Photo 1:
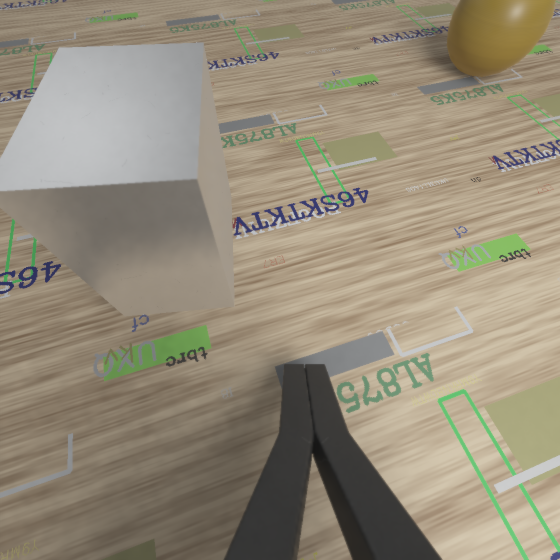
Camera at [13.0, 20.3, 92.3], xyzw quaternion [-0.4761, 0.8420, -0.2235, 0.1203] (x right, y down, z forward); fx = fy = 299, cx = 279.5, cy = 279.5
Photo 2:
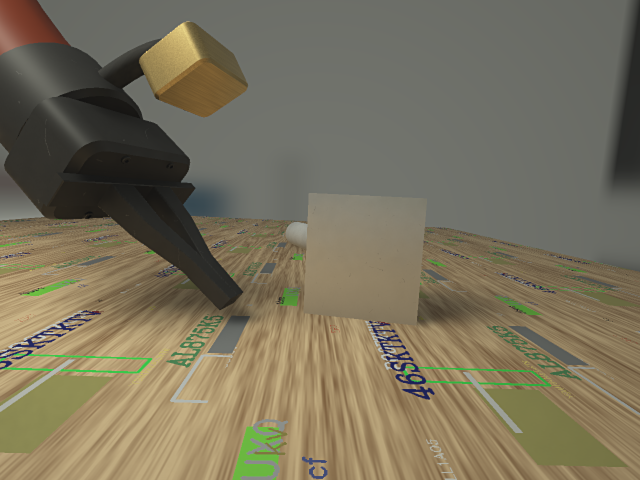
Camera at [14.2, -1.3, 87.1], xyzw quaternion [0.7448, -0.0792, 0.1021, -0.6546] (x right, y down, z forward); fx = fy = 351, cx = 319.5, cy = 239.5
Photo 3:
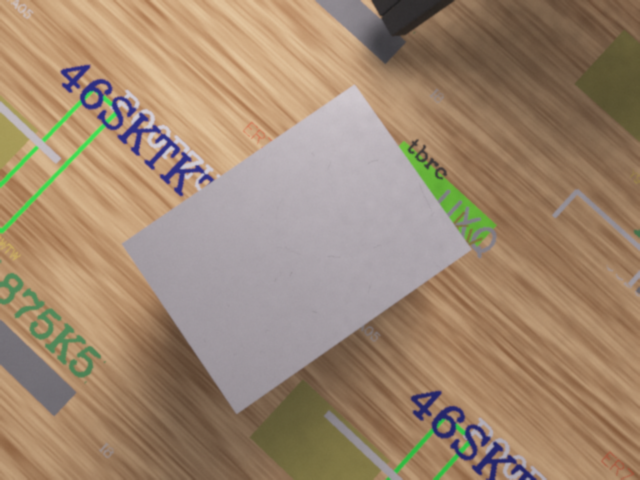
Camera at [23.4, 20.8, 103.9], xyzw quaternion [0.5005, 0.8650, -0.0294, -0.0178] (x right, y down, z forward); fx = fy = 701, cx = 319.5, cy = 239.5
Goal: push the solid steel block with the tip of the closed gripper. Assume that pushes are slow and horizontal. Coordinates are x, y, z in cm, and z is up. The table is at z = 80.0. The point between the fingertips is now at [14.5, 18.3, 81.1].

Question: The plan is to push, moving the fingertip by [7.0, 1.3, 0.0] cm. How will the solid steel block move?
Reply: It slides along with almost no turn.

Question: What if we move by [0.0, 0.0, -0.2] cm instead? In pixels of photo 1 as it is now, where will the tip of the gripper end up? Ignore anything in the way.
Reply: [303, 376]
